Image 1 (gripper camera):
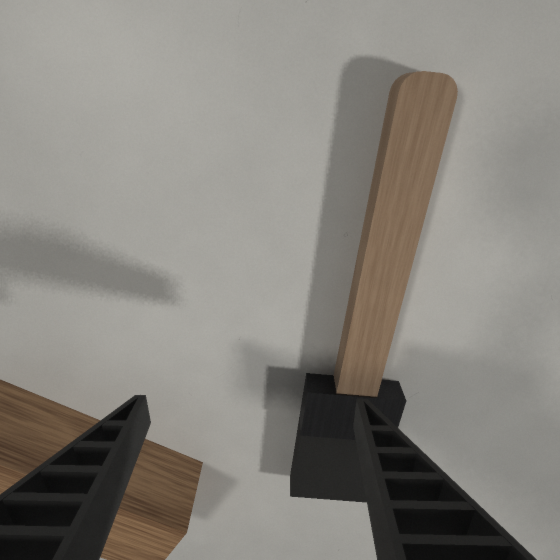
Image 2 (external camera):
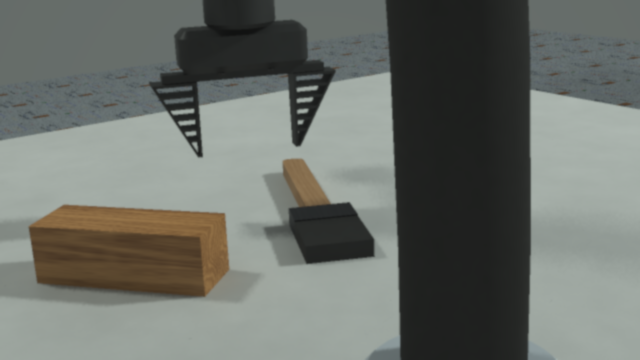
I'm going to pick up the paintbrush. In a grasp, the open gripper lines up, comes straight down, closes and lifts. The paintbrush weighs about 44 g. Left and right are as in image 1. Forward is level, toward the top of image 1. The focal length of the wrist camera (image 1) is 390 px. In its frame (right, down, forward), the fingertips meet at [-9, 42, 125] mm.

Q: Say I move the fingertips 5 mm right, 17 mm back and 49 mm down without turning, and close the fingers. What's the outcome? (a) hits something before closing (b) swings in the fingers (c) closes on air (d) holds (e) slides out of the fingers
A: a

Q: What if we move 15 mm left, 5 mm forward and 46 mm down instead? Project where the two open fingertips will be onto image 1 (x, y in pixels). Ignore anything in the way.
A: [145, 320] and [301, 322]

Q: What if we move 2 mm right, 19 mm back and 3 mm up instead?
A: [159, 457] and [356, 461]

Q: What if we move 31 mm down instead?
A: [174, 350] and [342, 353]

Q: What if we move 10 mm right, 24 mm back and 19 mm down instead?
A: [198, 420] and [368, 423]
